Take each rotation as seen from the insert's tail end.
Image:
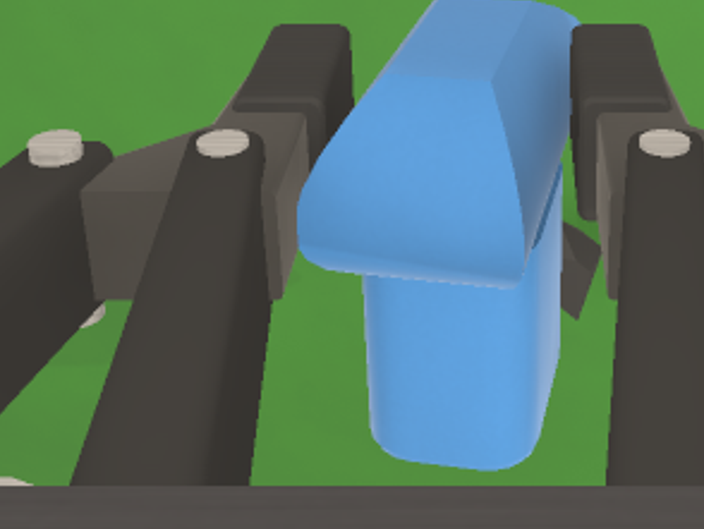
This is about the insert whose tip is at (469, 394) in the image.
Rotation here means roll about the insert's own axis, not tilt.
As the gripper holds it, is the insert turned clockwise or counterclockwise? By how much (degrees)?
10° clockwise
